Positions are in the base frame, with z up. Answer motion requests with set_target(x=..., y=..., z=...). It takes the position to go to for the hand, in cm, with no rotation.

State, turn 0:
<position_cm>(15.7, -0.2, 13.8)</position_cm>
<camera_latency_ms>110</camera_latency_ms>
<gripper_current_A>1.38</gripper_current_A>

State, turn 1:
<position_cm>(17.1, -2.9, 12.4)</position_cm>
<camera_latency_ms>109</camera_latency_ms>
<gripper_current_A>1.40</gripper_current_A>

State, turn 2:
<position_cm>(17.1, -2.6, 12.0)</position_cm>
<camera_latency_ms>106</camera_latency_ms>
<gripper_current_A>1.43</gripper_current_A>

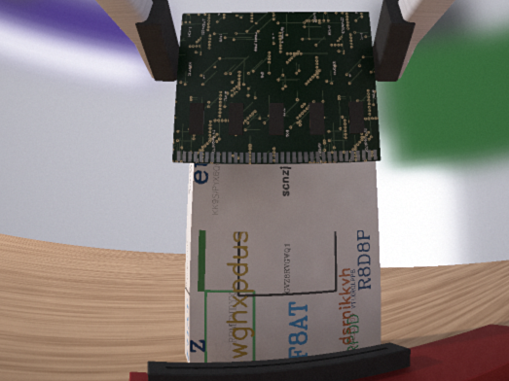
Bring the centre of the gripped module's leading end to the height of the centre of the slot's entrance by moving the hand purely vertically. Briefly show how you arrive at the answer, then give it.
Now at (17.1, -2.6, 12.0)
Move by (0.0, 0.0, -6.7)
x: 17.1 + 0.0 = 17.1
y: -2.6 + 0.0 = -2.6
z: 12.0 - 6.7 = 5.3
So: set_target(x=17.1, y=-2.6, z=5.3)

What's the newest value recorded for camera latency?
106 ms

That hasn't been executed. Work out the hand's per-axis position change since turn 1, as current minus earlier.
(0.0, 0.3, -0.4)
